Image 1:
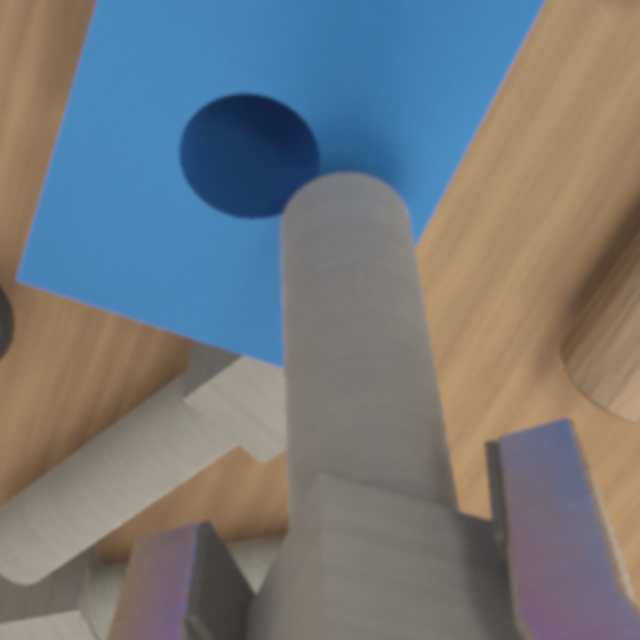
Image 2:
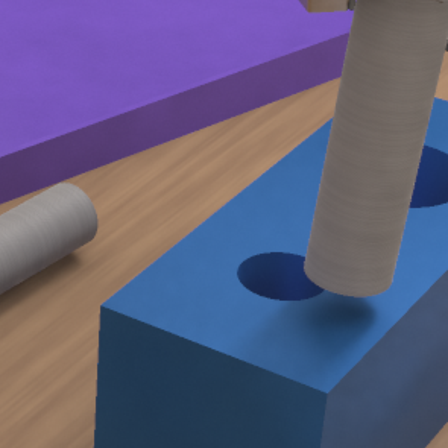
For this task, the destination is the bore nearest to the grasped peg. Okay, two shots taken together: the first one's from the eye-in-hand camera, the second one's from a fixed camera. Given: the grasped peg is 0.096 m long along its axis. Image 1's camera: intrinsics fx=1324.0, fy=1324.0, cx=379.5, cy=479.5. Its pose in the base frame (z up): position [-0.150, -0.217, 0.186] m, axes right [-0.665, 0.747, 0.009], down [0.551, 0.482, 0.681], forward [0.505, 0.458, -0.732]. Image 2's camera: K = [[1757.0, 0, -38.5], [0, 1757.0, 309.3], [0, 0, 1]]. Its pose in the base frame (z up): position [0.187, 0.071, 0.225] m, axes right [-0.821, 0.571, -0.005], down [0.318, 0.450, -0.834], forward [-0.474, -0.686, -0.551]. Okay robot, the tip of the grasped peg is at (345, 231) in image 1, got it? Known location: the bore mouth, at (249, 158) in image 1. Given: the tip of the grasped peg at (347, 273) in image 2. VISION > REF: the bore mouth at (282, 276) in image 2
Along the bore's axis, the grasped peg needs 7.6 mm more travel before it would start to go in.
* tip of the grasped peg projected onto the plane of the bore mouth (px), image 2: (343, 301)
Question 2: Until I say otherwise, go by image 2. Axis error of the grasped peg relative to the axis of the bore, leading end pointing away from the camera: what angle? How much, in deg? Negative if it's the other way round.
-1
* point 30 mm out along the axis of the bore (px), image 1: (235, 274)
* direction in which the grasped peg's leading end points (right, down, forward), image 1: [-0.07, -0.66, 0.75]
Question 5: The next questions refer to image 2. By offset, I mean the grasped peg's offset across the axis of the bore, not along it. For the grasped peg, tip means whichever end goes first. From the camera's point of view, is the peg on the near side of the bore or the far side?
The near side.
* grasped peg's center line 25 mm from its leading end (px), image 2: (369, 173)
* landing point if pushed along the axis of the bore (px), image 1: (346, 204)
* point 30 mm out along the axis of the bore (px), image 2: (296, 159)
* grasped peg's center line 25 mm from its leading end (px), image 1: (355, 329)
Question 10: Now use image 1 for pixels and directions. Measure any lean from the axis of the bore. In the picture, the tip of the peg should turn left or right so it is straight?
right
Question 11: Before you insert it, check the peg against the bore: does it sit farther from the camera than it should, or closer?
Farther
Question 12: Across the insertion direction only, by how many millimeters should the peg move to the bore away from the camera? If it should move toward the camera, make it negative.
-6.3 mm
